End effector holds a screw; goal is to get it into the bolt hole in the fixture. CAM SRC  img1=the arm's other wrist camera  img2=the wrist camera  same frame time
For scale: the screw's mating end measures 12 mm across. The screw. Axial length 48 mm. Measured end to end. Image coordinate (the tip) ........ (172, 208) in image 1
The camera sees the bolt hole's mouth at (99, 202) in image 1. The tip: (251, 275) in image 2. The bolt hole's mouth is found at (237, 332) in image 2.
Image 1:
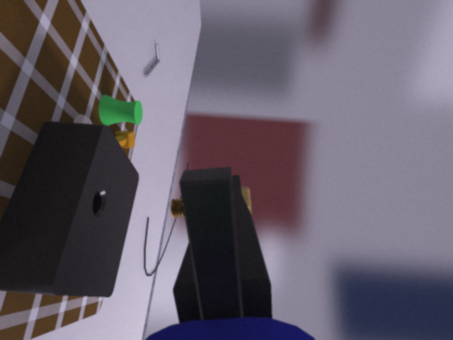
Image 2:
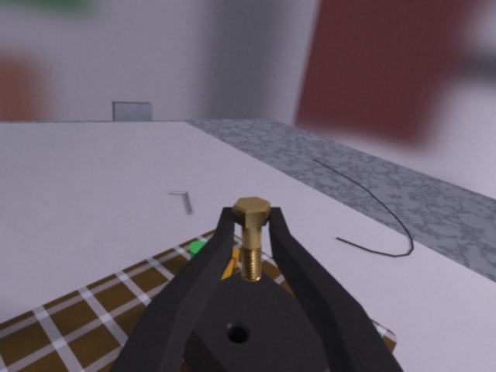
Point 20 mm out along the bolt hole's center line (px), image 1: (132, 205)
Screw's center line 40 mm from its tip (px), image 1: (237, 203)
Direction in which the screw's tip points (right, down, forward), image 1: [-1.00, 0.08, 0.03]
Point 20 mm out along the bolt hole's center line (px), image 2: (241, 309)
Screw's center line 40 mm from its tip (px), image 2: (251, 215)
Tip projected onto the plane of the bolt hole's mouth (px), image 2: (241, 327)
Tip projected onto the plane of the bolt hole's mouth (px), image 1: (103, 203)
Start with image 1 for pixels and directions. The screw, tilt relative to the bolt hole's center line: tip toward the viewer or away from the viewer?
Away
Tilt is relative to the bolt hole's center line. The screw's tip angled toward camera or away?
away
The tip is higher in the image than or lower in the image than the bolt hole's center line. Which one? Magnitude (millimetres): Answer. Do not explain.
0 mm
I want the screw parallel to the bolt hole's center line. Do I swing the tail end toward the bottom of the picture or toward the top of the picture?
Down
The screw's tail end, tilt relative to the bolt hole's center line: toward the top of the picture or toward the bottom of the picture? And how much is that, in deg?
Up, 8°
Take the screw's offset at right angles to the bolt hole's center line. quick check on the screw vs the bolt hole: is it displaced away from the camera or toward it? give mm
away from the camera, 5 mm
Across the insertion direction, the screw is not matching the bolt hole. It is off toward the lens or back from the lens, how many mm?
Back from the lens, 5 mm.
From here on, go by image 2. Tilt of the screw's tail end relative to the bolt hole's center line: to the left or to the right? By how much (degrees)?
Left, 9°
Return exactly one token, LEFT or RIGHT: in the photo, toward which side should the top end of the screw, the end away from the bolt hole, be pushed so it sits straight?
RIGHT
